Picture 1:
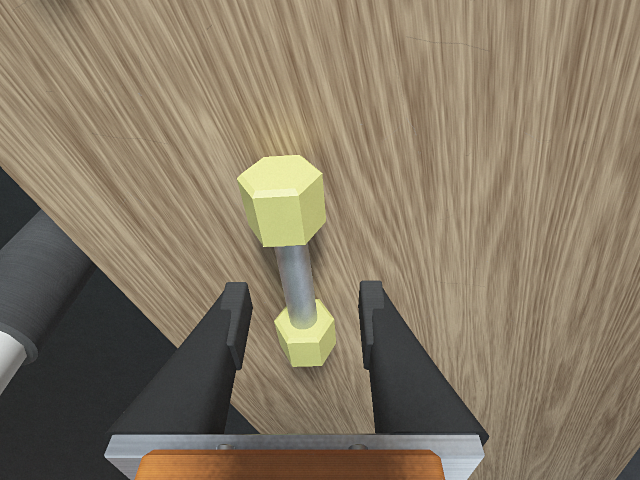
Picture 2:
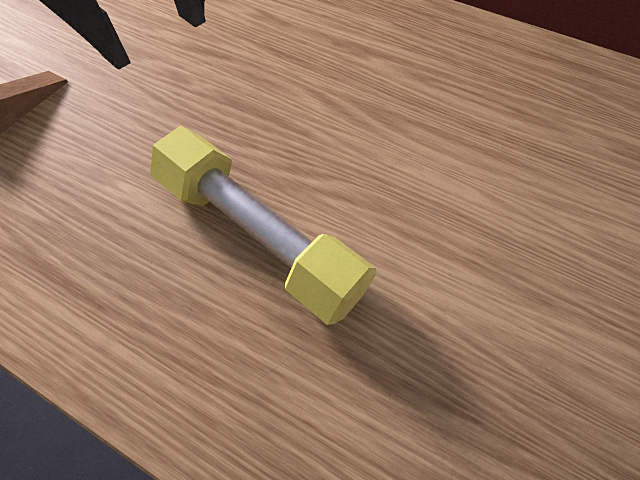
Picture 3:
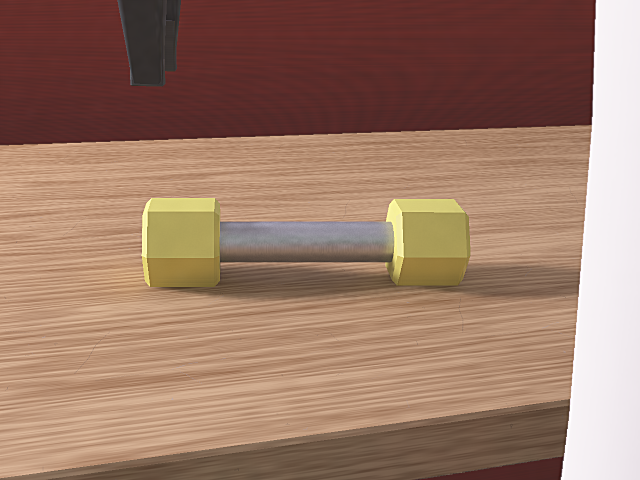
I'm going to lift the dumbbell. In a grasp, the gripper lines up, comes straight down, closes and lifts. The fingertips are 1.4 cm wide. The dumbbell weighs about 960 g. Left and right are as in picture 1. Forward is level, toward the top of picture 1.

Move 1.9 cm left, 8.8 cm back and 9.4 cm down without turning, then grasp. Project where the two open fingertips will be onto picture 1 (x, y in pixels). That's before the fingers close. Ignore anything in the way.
(258, 276) and (316, 276)

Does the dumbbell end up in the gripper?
Yes
